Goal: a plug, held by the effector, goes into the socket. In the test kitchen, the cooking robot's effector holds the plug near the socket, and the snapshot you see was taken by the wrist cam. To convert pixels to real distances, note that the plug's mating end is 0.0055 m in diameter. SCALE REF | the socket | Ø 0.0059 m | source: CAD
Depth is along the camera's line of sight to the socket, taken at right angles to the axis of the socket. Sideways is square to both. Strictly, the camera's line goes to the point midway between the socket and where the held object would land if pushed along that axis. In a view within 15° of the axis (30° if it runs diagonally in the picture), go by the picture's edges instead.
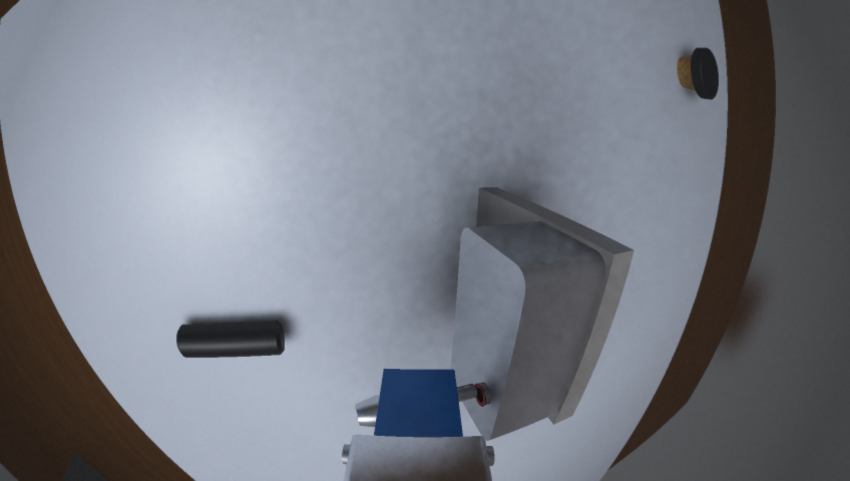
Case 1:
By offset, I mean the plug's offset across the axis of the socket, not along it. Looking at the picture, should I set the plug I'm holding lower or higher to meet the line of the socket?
lower
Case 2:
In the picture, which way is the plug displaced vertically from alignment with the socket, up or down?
Up
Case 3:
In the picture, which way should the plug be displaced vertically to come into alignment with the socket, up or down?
Down
